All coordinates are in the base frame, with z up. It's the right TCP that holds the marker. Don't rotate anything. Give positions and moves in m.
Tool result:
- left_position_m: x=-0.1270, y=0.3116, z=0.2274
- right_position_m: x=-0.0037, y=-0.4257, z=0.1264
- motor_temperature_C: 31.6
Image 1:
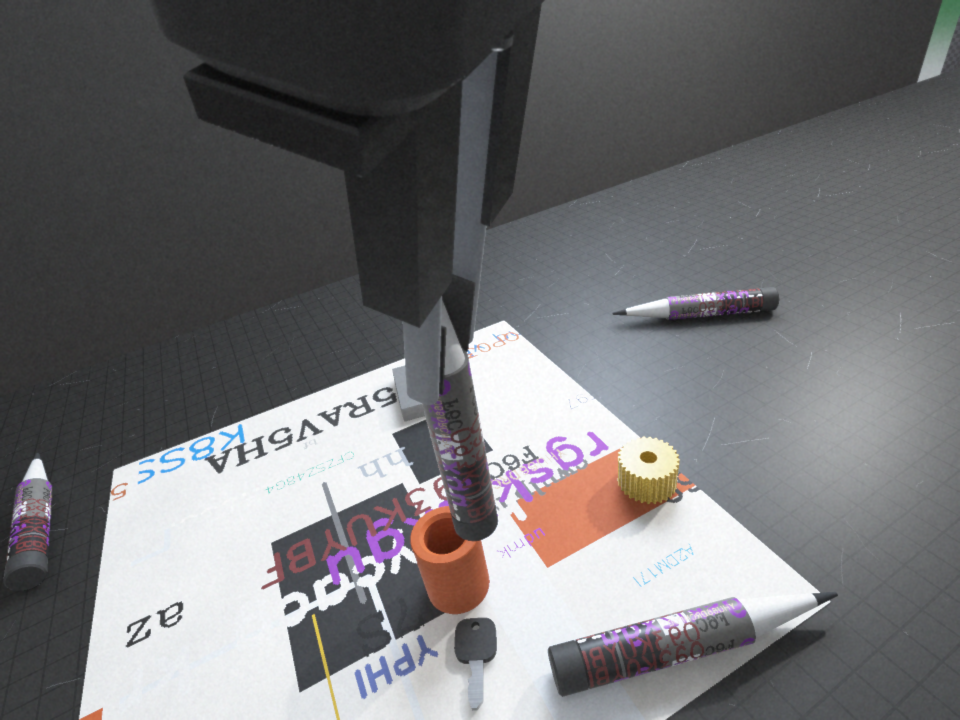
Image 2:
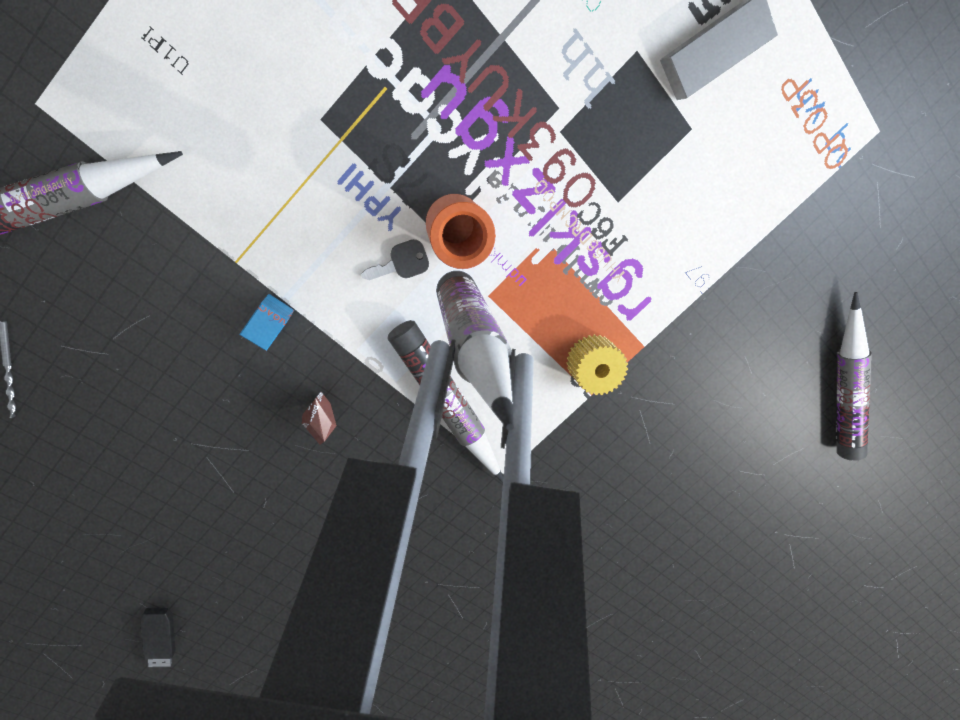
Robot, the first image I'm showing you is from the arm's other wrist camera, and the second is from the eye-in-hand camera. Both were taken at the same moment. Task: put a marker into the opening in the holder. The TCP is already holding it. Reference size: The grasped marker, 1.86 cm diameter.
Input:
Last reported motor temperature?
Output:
31.6 C
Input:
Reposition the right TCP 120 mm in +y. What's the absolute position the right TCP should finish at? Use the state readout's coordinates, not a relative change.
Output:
x=-0.0037, y=-0.3057, z=0.1264
